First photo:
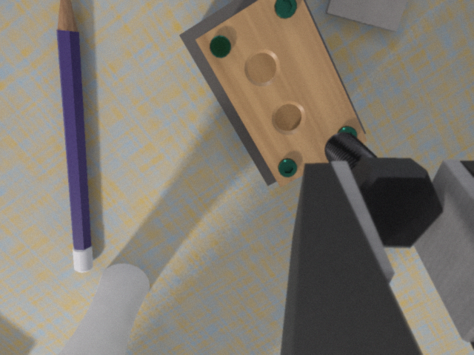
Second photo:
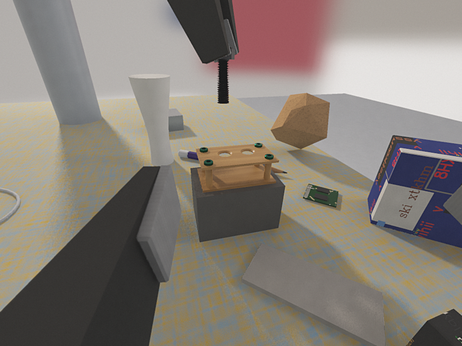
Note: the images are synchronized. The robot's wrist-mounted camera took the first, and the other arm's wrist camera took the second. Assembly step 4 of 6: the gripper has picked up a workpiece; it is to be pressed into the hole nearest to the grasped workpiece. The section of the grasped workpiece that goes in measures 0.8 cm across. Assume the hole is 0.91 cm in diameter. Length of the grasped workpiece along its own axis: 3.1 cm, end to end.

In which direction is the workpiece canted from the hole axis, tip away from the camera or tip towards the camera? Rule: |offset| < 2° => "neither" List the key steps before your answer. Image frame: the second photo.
If it were straight, the workpiece would be seen about 78° from end-on
It's seen about 82° from end-on
Its tail end leans 82 - 78 = 4° away from the camera, so its tip points towards the camera
Answer: Towards

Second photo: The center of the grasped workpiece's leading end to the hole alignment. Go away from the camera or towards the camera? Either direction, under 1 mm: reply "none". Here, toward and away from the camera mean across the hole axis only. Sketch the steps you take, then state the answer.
The second photo: tip at (223, 103), hole at (224, 153)
The first photo: tip at (341, 148), hole at (288, 118)
Let g be the gap along the axis, d the offset away from the second photo's camera, and s the offset to the right in the second photo
s ≈ -1.2 mm
In the second photo it looks 32.7 mm out along the axis: 0.91 g + 0.42 d = 32.7
In the first photo it looks 4.1 mm across the axis (right is positive): -0.89 d + 0.45 s = 4.1
Solving: g = 38.3 mm, d = -5.2 mm
Answer: Away

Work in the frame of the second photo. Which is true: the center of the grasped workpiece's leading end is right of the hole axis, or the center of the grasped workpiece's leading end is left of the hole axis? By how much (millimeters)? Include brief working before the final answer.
Tip at (223, 103), hole at (224, 153)
Gap along the axis ≈ 38.4 mm
Pushed straight in, it lands at (223, 156)
Its miss has a component of 1.7 px left
Scale that way ≈ 1.34 px/mm
Offset = 1.7 / 1.34 = 1.3 mm
Answer: Left, 1.3 mm
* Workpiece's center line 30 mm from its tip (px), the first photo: (391, 208)
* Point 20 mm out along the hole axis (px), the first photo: (301, 131)
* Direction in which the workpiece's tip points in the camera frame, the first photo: [0.04, -0.36, 0.93]
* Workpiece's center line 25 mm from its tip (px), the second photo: (223, 59)
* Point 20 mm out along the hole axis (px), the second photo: (224, 127)
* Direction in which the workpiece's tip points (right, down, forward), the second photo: [-0.01, 0.90, 0.43]
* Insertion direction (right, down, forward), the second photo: [-0.02, 0.87, 0.49]
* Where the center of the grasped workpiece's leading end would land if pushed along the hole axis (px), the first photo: (305, 117)
